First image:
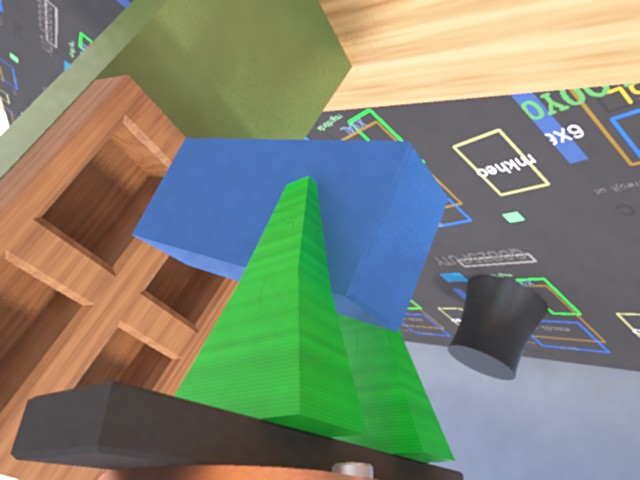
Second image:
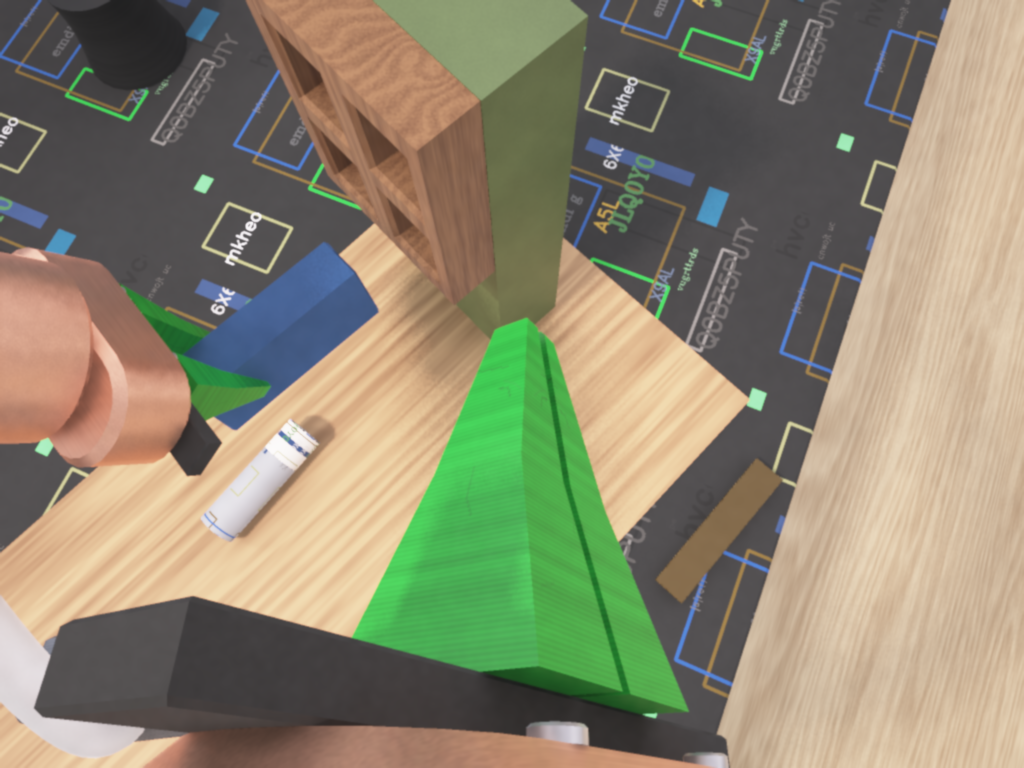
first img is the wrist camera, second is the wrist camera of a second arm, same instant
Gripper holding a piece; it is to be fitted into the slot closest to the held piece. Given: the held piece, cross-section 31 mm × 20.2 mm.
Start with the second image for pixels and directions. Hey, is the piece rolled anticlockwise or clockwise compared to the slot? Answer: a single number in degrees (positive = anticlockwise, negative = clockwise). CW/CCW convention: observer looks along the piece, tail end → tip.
+9.3
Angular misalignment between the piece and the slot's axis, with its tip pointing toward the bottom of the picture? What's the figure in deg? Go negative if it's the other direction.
0.0
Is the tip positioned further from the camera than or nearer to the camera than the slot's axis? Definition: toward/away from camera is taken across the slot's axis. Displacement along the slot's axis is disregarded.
further
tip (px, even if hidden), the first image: (184, 202)
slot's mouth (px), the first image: (120, 196)
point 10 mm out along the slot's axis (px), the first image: (135, 199)
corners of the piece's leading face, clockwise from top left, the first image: (184, 142), (228, 176), (185, 260), (134, 232)
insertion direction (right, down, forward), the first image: [-0.74, -0.15, 0.65]
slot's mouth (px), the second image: (410, 238)
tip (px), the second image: (354, 277)
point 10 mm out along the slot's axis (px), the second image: (390, 254)
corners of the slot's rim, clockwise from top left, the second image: (379, 191), (426, 238), (437, 280), (396, 238)
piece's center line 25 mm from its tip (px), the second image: (304, 317)
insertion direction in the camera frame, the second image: [0.74, -0.65, 0.17]
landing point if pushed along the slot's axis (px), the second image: (404, 236)
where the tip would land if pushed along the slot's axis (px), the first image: (140, 195)
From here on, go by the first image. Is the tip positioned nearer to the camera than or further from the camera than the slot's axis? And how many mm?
further, 6.4 mm
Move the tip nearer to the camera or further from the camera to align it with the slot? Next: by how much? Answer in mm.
nearer, 6.4 mm
